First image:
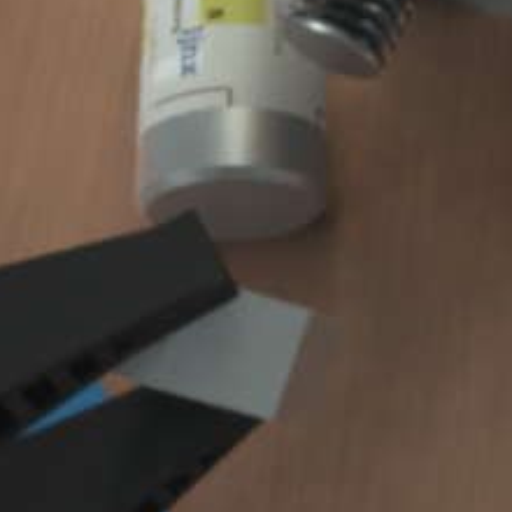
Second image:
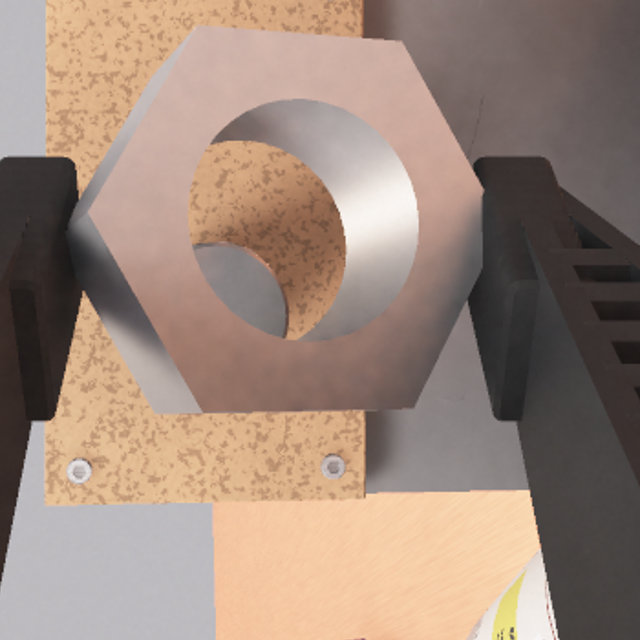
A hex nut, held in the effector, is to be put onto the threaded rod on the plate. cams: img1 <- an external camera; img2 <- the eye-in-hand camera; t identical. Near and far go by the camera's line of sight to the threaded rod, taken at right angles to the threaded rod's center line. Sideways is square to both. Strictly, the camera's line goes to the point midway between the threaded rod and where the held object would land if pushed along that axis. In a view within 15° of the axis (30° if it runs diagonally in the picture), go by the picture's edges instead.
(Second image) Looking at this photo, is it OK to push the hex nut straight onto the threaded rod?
Not yet. Tilt the hex nut's tail end 11 deg left and 4 deg toward the bottom of the picture, pivoting on its leading end. Shift the hex nut 0.5 mm right and 6.6 mm toward the bottom of the picture. Then guide it straight on.
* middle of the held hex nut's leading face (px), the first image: (238, 289)
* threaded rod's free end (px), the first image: (327, 52)
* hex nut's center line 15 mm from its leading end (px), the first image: (205, 381)
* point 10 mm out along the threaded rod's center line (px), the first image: (300, 101)
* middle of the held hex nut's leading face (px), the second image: (246, 245)
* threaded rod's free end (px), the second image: (216, 316)
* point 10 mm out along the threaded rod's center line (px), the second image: (222, 315)
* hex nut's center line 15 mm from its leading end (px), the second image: (298, 222)
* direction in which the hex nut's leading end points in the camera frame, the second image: [-0.32, 0.11, 0.94]
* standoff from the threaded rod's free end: 43.2 mm
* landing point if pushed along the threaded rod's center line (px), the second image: (212, 264)
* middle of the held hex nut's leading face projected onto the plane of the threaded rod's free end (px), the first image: (361, 62)

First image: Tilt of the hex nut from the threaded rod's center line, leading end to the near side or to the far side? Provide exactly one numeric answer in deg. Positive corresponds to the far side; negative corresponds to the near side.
-9

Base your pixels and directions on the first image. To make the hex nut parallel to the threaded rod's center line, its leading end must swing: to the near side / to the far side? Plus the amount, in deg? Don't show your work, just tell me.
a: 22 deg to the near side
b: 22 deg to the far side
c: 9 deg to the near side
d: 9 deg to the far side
d

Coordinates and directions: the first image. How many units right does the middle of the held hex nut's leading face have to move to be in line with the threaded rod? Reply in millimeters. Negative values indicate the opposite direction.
-5.9
